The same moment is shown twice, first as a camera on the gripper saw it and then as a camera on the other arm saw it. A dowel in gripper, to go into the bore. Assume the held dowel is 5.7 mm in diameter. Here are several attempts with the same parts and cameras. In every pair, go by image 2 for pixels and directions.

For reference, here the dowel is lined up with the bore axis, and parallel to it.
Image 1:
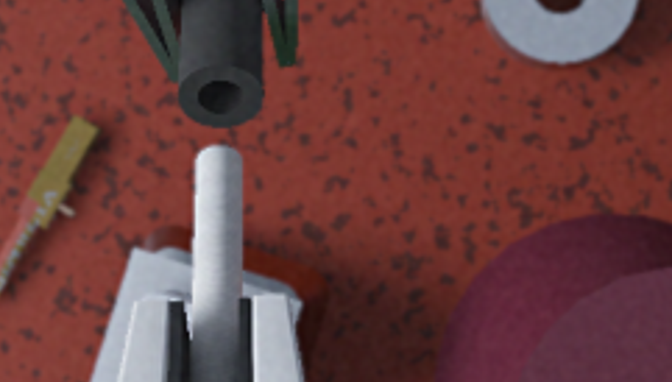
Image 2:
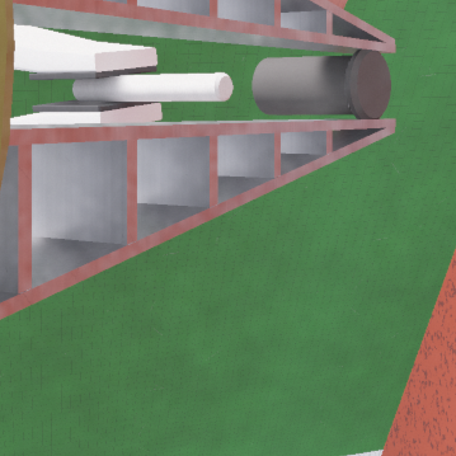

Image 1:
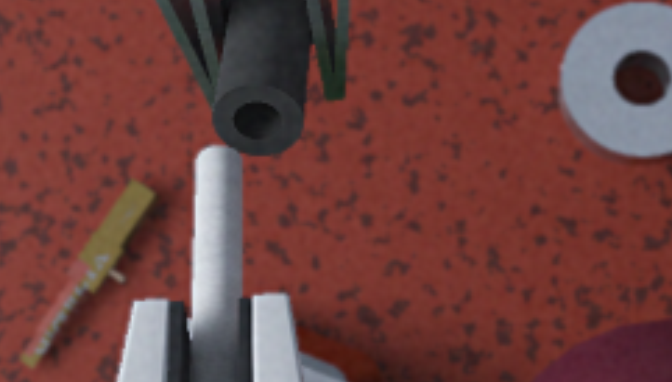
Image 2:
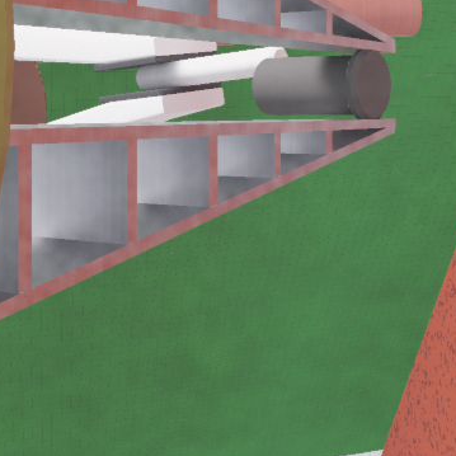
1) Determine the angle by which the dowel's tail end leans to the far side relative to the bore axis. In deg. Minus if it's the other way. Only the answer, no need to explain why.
5
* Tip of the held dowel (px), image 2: [281, 59]
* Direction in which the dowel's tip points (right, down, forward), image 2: [0.84, -0.08, -0.54]

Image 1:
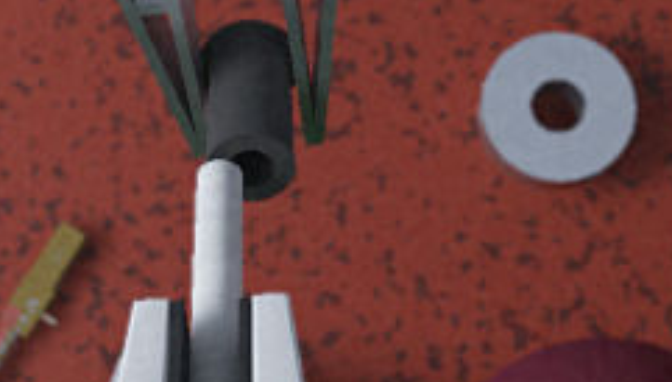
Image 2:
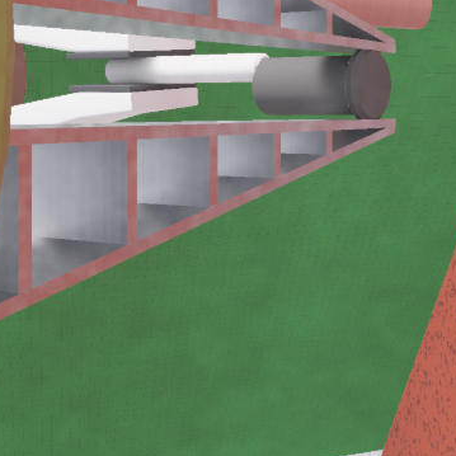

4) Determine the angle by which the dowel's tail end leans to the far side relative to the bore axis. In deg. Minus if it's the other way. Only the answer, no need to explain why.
0
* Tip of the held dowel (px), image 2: [265, 67]
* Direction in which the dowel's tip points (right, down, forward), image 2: [0.89, 0.00, -0.46]
